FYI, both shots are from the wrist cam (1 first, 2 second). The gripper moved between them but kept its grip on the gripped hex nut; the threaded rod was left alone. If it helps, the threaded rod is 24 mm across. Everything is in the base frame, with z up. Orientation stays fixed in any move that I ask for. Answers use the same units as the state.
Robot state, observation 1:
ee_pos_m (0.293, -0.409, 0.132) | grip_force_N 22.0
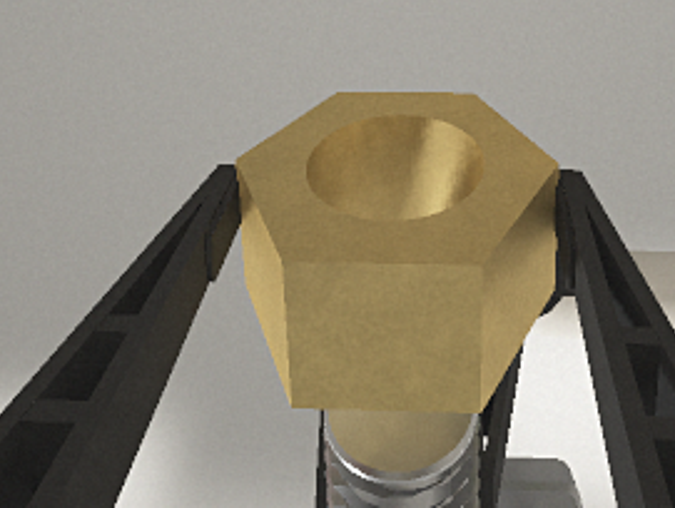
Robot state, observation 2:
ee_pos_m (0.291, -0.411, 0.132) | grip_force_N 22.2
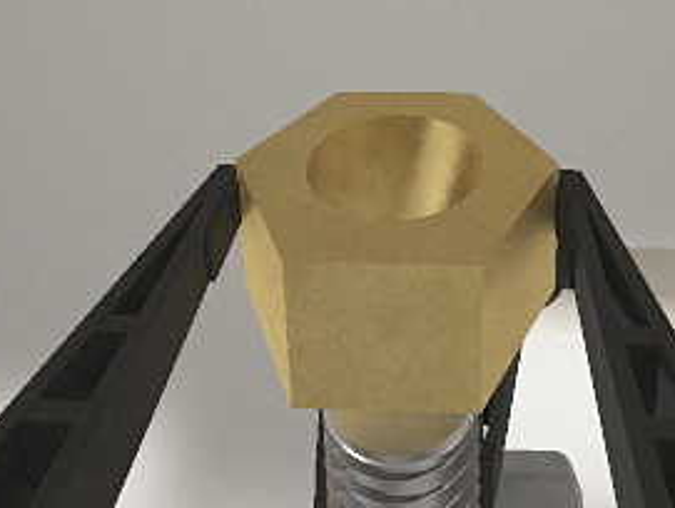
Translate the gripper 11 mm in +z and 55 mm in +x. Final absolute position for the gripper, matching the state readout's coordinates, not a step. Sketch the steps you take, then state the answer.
Now at (0.291, -0.411, 0.132)
Move by (0.055, 0.000, 0.011)
x: 0.291 + 0.055 = 0.346
y: -0.411 + 0.000 = -0.411
z: 0.132 + 0.011 = 0.143
Final answer: (0.346, -0.411, 0.143)
